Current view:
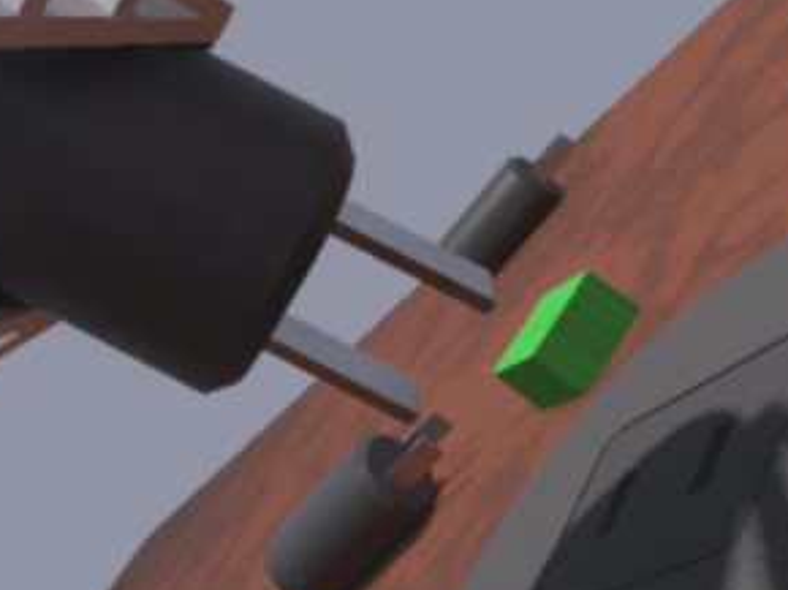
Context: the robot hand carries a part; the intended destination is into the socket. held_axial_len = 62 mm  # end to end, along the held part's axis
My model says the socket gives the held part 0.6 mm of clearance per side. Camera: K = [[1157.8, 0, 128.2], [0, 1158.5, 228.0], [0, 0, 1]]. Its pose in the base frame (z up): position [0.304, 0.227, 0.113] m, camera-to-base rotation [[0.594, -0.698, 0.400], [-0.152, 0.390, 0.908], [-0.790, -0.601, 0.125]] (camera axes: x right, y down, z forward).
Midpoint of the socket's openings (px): (661, 480)
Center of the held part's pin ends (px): (453, 350)
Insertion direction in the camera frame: [0.79, 0.60, -0.13]
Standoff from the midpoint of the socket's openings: 19.6 mm
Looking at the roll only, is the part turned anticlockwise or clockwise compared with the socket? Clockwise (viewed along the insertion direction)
Anticlockwise
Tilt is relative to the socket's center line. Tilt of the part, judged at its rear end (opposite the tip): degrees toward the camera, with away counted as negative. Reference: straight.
6.9°
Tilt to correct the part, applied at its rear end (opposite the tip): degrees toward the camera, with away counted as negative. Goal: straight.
-6.9°
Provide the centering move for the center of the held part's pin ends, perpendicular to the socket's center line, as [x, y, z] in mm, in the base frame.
[0.1, -3.5, 0.0]
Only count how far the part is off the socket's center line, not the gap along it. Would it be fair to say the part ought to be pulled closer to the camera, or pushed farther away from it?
pulled
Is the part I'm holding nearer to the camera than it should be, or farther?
It's farther than it should be.
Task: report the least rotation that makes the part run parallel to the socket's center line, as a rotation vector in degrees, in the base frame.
[-1, 11, 0]
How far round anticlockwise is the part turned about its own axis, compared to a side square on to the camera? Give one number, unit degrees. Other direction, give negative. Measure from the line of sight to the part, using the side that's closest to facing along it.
-22.5
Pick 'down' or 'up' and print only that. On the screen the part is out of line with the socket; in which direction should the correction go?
up
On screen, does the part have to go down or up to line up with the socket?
Up
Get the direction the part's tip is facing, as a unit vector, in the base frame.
[0.20, 0.02, -0.98]
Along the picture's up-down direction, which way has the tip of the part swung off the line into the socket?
Upward
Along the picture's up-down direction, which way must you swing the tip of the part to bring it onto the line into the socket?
Downward
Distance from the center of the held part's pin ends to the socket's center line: 3.5 mm
